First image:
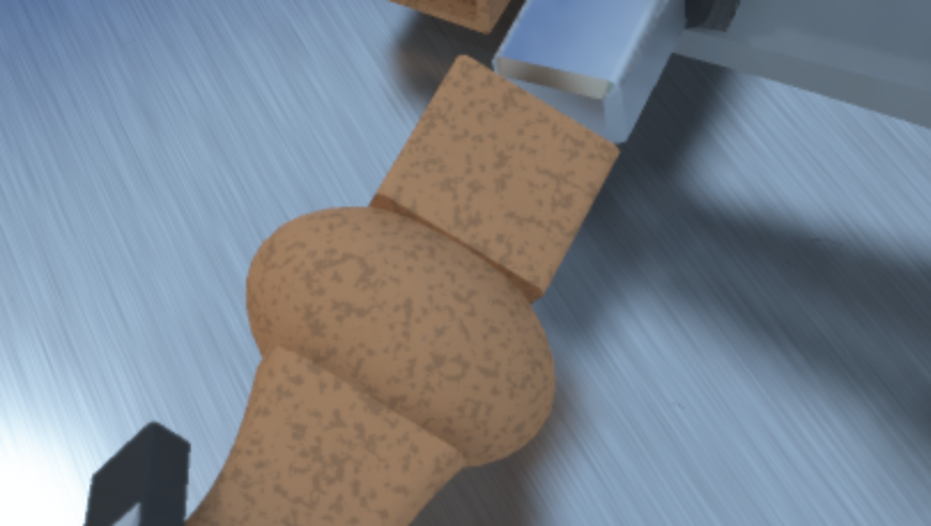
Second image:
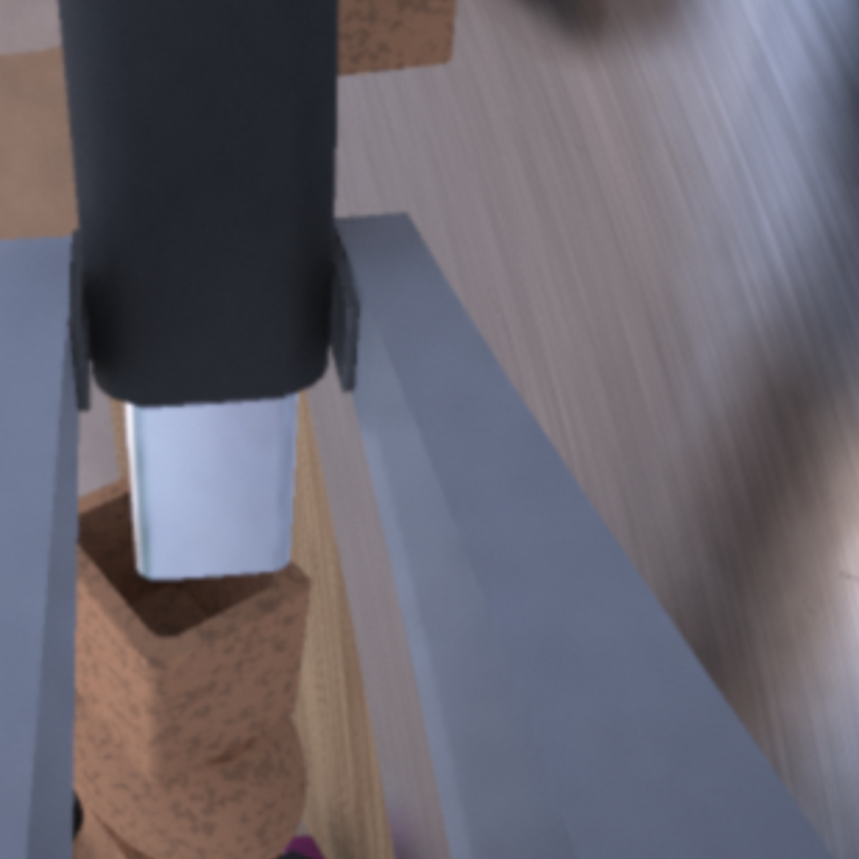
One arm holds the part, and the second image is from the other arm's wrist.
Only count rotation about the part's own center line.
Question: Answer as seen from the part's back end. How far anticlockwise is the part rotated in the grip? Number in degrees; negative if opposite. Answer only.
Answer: 25
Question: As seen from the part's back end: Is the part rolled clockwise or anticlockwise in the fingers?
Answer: Anticlockwise
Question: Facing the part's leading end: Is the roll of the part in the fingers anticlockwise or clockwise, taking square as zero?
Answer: Clockwise
